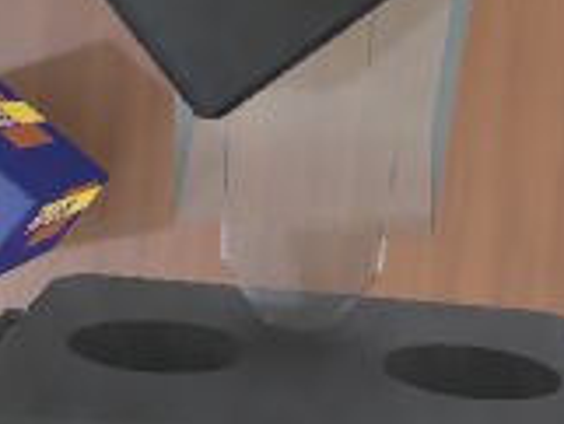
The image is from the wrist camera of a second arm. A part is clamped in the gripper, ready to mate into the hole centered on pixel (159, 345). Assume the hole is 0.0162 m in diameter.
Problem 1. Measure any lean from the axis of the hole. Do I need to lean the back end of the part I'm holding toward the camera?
No.
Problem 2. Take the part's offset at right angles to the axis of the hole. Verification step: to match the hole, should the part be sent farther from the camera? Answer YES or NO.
NO
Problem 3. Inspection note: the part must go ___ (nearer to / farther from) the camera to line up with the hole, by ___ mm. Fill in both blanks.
Nearer to, 5.6 mm
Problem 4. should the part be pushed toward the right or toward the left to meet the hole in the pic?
toward the left
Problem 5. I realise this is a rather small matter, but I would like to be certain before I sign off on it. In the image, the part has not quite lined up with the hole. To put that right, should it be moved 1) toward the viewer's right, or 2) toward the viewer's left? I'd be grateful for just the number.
2
